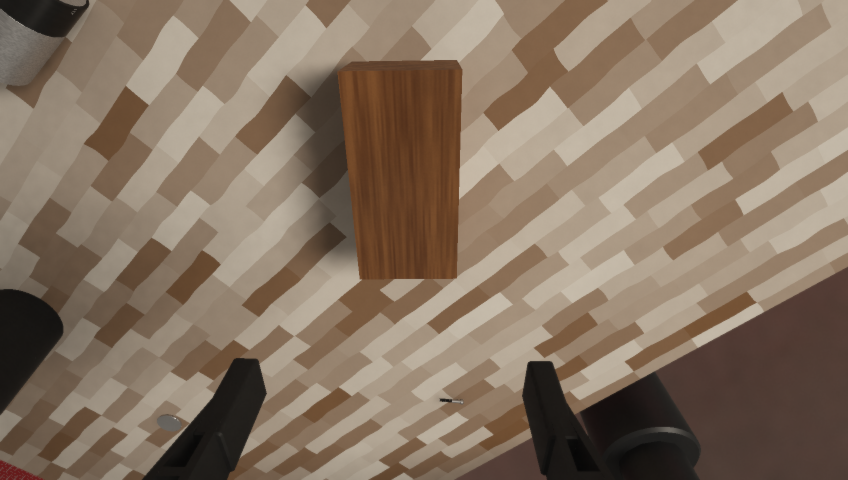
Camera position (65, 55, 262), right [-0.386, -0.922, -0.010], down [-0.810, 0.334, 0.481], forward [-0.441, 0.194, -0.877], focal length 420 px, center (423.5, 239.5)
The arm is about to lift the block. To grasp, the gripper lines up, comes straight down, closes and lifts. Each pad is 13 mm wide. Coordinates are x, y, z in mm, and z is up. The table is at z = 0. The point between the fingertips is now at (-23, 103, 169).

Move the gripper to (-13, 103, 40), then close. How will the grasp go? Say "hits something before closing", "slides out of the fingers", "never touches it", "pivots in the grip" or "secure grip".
secure grip

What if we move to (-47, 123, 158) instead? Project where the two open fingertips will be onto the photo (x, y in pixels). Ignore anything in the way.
(264, 411) and (484, 413)

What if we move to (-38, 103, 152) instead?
(303, 368) and (526, 370)

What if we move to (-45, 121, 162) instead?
(262, 417) and (489, 419)

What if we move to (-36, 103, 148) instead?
(302, 355) and (522, 357)
